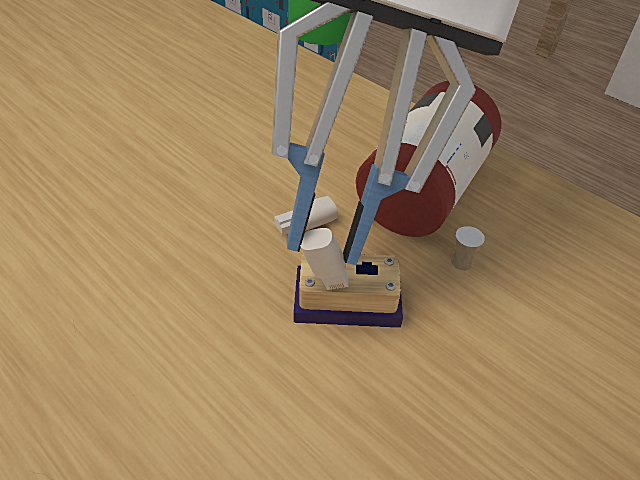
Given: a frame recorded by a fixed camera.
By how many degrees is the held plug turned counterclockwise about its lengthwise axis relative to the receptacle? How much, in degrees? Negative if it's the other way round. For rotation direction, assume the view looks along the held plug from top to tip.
0

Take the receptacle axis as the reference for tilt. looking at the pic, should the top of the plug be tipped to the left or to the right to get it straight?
right

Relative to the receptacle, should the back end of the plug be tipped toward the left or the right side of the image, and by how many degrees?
Toward the right side, 18 degrees

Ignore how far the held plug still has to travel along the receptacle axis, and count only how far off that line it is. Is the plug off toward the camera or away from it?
toward

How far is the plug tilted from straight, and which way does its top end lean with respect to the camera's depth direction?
6 degrees, top end toward the camera

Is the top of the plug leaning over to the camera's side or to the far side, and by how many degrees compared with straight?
To the camera's side, 6 degrees.

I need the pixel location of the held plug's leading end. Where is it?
(337, 283)

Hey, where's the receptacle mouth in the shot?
(366, 269)

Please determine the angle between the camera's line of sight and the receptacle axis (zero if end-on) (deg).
41 degrees

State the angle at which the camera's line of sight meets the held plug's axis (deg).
38 degrees

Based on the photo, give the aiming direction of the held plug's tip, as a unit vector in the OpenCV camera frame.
[0.30, 0.61, 0.73]

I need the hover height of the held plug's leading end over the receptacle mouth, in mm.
3 mm

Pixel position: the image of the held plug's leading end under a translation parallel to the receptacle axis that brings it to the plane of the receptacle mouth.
(337, 287)
